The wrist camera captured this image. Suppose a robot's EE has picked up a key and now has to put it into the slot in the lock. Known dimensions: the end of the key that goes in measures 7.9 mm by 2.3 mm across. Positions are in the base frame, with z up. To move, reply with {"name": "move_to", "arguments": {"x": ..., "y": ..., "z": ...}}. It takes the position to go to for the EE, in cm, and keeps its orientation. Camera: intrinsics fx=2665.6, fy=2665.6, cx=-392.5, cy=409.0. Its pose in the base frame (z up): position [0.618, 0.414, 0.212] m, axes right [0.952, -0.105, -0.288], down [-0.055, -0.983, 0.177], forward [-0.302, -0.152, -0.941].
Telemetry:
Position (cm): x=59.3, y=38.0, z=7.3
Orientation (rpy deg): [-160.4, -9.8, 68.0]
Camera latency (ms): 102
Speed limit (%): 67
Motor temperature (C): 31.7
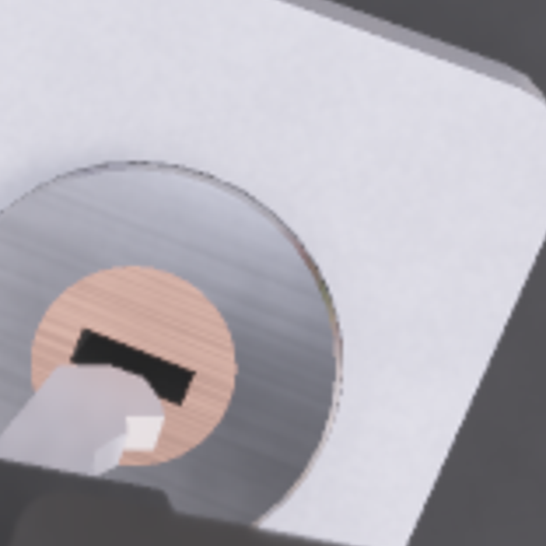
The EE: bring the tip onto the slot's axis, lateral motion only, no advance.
{"name": "move_to", "arguments": {"x": 59.3, "y": 38.0, "z": 7.3}}
